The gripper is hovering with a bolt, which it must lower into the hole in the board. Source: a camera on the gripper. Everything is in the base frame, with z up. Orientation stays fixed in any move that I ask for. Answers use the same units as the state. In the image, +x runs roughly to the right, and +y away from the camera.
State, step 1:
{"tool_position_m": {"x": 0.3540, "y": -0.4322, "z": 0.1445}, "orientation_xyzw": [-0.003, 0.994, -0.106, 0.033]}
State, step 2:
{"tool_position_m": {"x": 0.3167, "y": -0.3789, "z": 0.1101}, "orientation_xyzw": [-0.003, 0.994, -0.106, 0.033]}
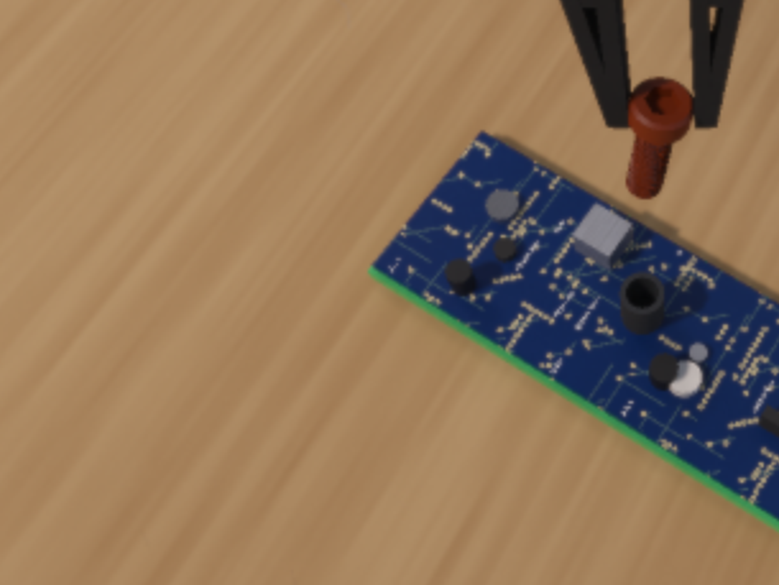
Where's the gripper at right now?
{"x": 0.3167, "y": -0.3789, "z": 0.1101}

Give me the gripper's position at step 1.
{"x": 0.3540, "y": -0.4322, "z": 0.1445}

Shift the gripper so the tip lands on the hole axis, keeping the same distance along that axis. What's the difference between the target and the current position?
{"x": -0.0011, "y": 0.0085, "z": 0.0000}

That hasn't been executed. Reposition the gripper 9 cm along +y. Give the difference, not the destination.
{"x": 0.0000, "y": 0.0900, "z": 0.0000}

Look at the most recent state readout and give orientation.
[-0.003, 0.994, -0.106, 0.033]
